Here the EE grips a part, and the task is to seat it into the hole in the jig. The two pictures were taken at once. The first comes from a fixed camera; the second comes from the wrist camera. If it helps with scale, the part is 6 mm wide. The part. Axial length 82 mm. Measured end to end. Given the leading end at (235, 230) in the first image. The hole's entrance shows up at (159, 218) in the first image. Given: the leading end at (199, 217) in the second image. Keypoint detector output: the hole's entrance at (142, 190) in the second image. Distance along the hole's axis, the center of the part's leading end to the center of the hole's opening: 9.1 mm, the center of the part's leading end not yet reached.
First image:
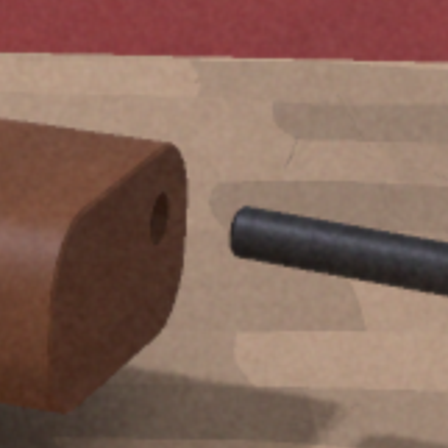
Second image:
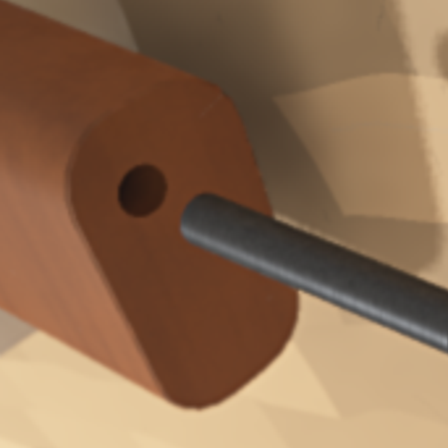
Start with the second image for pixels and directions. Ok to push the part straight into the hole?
Yes. It's lined up and straight, so guide it straight in.
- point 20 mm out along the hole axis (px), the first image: (329, 244)
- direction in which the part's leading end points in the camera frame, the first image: [-0.87, -0.16, 0.46]
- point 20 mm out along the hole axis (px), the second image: (272, 251)
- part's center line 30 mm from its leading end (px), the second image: (418, 309)
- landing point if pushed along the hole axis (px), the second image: (143, 190)
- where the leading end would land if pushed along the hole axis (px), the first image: (159, 218)

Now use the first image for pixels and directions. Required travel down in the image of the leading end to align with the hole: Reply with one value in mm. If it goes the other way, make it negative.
0.0

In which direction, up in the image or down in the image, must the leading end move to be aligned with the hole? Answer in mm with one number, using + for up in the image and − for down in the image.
0.0
